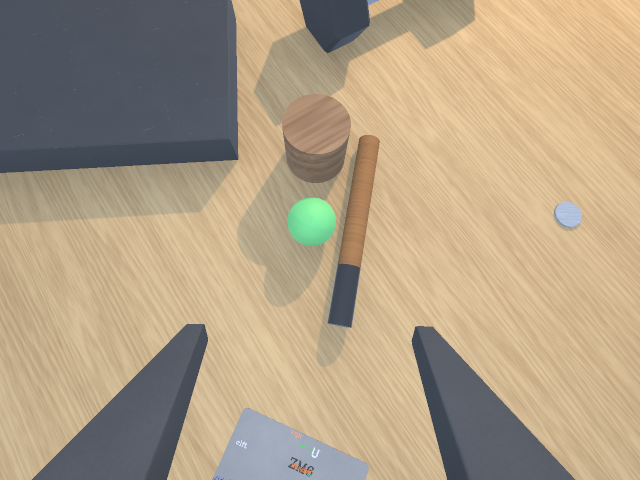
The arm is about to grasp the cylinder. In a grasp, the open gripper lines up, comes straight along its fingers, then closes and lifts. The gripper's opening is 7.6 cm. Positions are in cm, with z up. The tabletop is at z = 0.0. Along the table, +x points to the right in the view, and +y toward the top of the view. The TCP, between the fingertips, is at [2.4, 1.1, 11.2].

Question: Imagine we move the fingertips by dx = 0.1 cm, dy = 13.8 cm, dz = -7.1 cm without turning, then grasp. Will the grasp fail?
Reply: No

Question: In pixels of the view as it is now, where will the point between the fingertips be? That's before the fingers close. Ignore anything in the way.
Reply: [313, 120]

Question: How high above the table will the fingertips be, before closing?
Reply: 4.1 cm

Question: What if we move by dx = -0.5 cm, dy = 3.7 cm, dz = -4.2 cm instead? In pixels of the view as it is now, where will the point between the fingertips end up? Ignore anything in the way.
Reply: [302, 258]

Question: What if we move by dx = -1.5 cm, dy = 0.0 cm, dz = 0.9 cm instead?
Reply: [266, 332]
